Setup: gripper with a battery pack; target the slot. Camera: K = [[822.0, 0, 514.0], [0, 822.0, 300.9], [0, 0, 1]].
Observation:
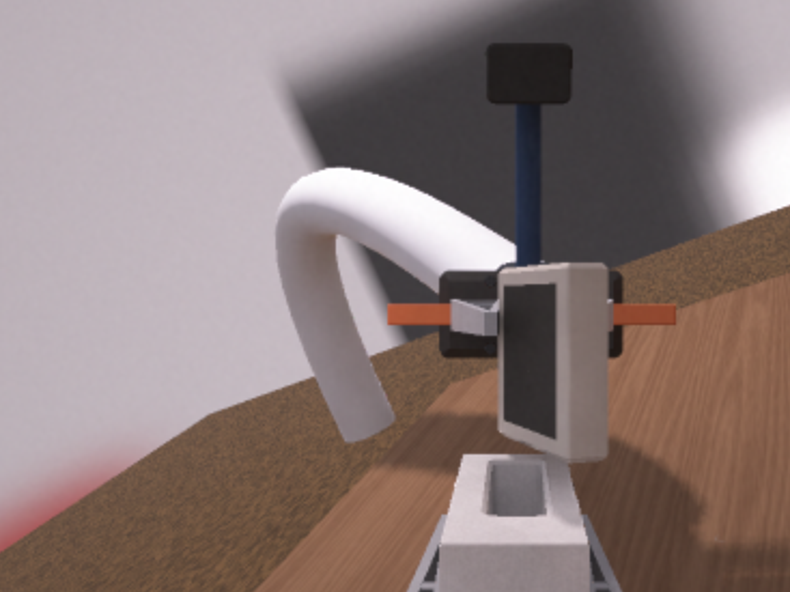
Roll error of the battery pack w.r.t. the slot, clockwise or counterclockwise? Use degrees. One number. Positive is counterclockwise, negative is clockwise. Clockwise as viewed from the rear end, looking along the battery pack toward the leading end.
22
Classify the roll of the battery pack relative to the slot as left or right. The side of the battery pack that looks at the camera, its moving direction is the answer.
Right
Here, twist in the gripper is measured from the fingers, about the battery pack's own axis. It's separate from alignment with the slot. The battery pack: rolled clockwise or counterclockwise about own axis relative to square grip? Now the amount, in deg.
Counterclockwise, 22°
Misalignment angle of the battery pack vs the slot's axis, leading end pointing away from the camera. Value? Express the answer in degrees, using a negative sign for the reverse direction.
-3
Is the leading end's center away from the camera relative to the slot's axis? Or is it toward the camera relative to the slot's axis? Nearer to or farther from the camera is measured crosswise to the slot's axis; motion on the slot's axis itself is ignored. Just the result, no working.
Away
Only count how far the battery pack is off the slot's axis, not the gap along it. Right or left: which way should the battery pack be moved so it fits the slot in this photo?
left
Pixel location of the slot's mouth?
(516, 484)
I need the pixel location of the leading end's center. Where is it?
(548, 447)
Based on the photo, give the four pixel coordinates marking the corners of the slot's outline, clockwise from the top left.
(492, 460), (540, 460), (547, 514), (485, 514)
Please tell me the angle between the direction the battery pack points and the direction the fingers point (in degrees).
90°
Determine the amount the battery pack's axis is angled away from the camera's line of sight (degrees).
80°
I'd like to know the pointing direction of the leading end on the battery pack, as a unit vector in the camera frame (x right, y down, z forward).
[0.00, 1.00, 0.00]
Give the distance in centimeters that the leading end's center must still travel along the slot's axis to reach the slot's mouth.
0.52 cm
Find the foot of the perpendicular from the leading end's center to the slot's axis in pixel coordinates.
(516, 463)
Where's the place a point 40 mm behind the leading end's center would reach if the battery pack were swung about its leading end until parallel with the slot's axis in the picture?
(549, 298)
